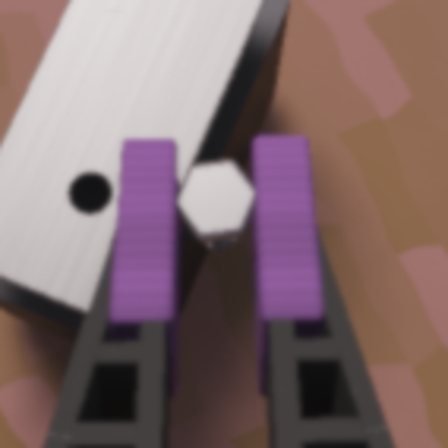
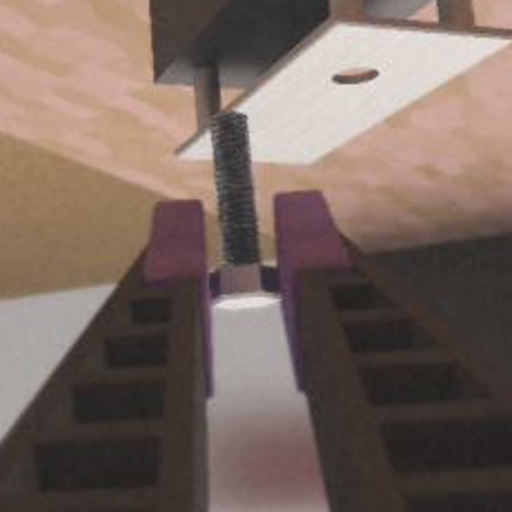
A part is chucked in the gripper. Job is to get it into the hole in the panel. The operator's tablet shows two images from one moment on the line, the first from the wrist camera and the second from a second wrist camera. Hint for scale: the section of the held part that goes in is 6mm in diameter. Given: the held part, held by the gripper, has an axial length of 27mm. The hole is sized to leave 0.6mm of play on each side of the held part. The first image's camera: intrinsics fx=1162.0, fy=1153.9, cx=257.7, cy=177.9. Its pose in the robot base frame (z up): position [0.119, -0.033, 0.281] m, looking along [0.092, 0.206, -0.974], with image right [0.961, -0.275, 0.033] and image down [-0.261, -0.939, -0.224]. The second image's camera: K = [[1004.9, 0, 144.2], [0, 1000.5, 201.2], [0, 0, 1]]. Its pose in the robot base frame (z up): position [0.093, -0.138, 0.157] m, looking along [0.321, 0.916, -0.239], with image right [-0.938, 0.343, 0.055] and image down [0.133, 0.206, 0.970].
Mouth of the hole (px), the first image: (90, 192)
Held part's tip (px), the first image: (218, 230)
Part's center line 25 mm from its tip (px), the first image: (216, 201)
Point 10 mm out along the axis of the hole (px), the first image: (83, 178)
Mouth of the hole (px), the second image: (355, 76)
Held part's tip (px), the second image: (228, 117)
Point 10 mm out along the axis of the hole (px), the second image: (362, 138)
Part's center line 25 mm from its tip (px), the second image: (244, 286)
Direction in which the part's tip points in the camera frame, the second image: [-0.07, -0.96, 0.27]
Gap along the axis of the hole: 8 mm
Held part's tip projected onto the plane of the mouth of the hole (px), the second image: (224, 69)
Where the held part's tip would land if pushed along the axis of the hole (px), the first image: (218, 239)

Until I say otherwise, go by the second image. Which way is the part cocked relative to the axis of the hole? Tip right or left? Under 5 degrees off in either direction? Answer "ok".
ok

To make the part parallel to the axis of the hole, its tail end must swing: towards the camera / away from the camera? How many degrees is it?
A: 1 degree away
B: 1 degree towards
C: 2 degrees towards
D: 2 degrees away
D

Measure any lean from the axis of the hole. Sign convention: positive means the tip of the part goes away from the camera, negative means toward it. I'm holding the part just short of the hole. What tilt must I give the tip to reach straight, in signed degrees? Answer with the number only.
-2

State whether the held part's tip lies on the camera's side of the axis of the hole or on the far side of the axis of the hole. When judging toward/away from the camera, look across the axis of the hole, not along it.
Camera's side
